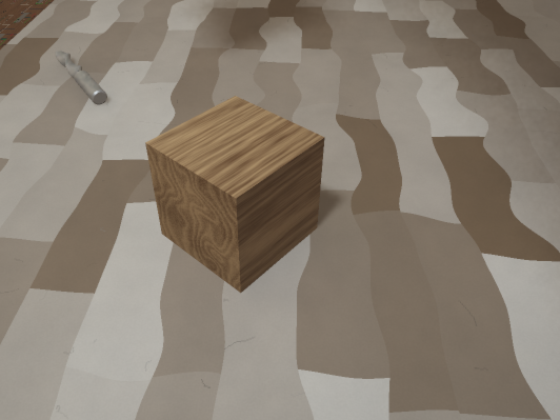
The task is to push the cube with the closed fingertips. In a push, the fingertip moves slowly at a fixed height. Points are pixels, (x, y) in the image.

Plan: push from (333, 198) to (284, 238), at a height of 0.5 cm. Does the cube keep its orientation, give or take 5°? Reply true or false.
false
